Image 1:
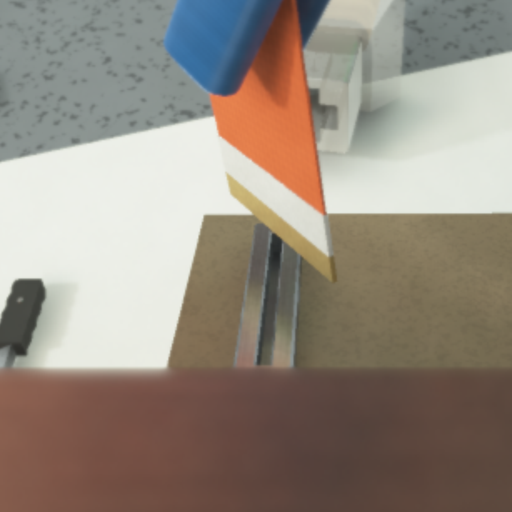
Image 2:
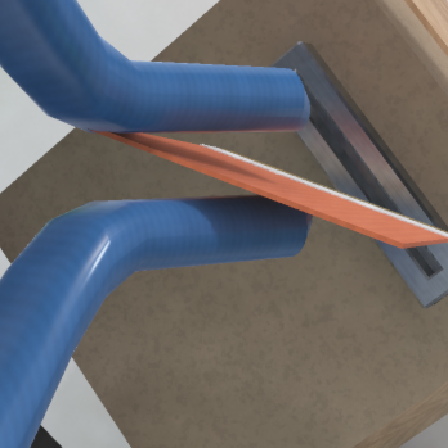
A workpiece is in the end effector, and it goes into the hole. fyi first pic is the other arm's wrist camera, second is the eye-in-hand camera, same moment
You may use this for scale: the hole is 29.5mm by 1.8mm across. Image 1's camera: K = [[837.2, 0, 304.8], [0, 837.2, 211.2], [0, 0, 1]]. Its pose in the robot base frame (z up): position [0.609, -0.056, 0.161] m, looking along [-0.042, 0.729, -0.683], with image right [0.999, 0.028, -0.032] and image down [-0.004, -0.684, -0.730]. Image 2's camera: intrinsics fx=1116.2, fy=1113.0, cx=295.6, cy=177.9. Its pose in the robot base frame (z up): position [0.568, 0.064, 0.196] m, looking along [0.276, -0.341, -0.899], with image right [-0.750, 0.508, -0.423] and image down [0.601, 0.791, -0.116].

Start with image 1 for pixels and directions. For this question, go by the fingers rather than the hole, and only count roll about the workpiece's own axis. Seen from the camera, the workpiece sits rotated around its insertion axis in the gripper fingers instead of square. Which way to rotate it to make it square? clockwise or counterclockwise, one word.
counterclockwise

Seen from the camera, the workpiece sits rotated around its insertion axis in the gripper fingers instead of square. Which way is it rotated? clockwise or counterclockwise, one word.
clockwise

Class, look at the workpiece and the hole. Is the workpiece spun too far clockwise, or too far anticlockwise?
anticlockwise

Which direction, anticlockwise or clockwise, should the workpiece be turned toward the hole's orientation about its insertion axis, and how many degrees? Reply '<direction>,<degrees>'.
clockwise,33

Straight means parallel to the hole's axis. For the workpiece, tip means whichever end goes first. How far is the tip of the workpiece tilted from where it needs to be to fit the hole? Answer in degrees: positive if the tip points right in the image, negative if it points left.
+6°

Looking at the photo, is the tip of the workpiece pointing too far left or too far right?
It's pointing too far right.

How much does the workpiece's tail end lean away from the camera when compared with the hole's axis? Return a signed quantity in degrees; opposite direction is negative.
0

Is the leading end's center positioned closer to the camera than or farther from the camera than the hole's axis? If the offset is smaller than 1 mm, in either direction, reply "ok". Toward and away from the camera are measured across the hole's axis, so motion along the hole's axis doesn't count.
Farther

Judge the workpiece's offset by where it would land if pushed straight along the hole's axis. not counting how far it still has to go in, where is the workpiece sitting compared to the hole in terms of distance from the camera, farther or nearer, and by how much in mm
farther, 2 mm

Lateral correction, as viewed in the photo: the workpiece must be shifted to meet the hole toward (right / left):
Left
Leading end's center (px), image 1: [278, 233]
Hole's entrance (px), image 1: [270, 291]
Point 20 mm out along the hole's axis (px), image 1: [263, 167]
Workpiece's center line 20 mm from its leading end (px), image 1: [254, 101]
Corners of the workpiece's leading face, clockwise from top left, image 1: [231, 195], [235, 193], [335, 279], [330, 281]
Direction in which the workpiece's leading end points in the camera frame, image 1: [0.13, 0.83, 0.54]
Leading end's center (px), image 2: [339, 194]
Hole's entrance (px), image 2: [360, 173]
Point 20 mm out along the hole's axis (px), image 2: [307, 177]
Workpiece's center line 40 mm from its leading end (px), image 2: [233, 181]
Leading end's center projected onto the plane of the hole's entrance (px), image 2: [360, 191]
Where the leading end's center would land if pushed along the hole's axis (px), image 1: [281, 283]
